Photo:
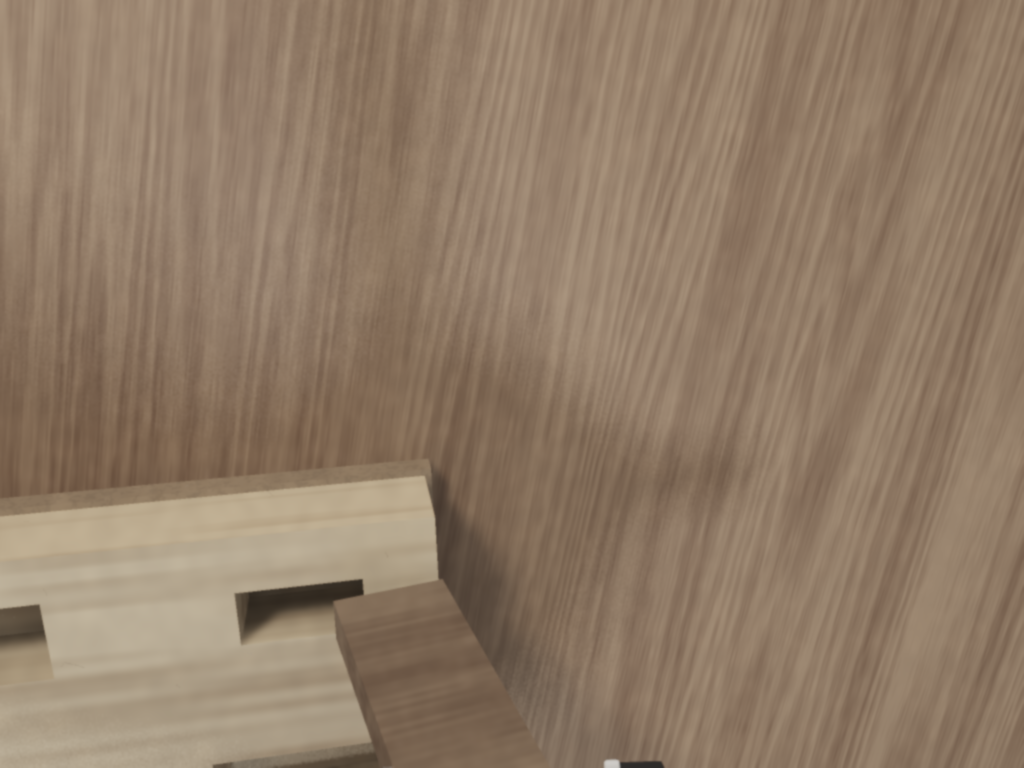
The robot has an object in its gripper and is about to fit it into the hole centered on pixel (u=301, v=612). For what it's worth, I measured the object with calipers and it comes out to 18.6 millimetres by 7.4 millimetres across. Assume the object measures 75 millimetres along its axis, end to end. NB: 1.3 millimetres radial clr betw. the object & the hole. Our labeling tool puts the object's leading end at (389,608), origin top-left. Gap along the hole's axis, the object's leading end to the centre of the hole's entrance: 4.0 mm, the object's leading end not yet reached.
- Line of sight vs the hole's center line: 30°

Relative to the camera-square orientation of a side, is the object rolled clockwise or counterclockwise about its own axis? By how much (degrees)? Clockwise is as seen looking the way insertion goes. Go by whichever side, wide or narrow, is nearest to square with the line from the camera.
Clockwise, 18°

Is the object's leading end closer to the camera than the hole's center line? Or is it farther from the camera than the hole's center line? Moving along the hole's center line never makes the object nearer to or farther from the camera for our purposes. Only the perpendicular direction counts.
Closer

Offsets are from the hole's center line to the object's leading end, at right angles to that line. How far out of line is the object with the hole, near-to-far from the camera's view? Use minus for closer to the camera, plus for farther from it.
-1.8 mm
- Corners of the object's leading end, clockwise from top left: (333,601), (442,579), (443,615), (336,638)

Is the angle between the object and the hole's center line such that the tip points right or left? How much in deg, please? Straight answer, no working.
Left, 11°

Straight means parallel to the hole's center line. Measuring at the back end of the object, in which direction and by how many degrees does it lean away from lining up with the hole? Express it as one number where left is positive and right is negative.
-11°

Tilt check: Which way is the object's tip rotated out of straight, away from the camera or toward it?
The tip is rotated 4° toward the camera.

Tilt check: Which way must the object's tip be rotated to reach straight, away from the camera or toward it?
The tip must be rotated 4° away from the camera.
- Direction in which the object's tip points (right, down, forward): [-0.36, -0.34, 0.87]
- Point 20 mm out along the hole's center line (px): (298,680)
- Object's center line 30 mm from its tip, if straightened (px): (402,719)
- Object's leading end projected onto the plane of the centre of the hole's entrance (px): (388,596)
